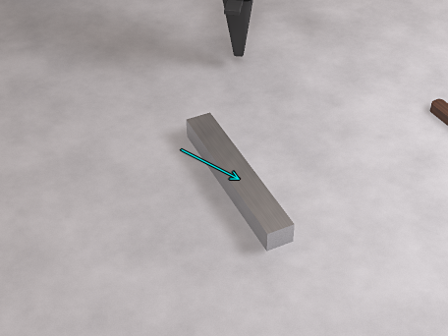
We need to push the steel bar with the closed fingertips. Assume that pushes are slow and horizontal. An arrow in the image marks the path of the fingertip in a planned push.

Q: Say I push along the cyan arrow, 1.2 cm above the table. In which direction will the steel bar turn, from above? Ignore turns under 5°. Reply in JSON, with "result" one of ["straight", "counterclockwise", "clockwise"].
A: {"result": "clockwise"}
